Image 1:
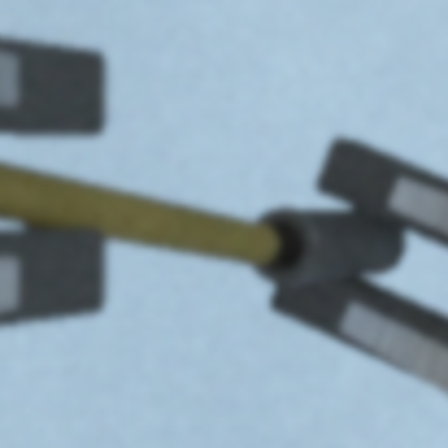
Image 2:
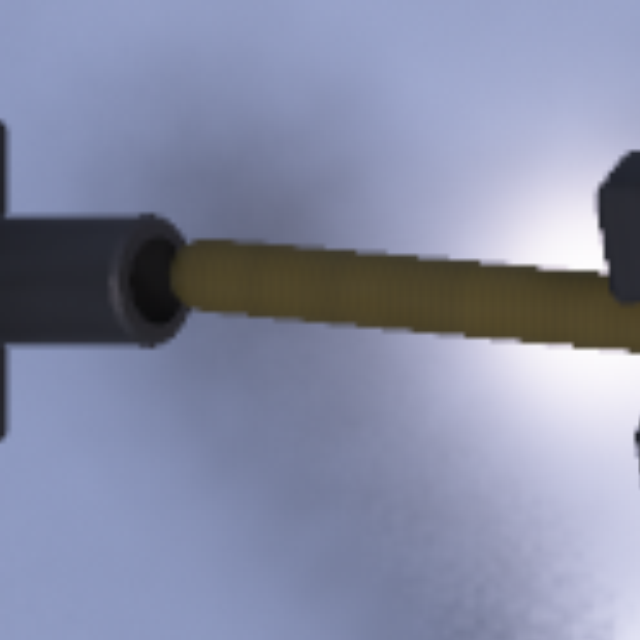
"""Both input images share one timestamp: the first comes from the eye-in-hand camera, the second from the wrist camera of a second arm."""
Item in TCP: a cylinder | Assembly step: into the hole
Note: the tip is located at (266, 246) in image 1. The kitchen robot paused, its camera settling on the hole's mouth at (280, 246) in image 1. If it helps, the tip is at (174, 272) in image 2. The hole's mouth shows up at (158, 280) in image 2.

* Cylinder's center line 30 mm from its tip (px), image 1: (73, 206)
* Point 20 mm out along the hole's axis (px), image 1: (182, 250)
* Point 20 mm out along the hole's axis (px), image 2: (438, 280)
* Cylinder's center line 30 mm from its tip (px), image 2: (625, 313)
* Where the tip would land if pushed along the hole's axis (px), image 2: (171, 272)
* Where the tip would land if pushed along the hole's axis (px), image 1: (267, 246)
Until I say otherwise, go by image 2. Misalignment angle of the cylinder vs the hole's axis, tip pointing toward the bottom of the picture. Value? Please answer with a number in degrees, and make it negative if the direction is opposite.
-5
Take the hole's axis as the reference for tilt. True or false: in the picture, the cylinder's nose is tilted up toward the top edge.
True
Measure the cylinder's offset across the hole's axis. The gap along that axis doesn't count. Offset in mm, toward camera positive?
-1.4 mm
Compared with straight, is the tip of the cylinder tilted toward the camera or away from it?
The tip is tilted 8° toward the camera.
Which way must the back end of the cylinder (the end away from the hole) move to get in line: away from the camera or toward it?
Toward it
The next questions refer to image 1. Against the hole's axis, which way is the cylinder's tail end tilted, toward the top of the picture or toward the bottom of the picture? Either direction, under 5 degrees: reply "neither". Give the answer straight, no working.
Up
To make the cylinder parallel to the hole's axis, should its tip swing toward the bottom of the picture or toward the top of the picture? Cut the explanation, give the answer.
Up
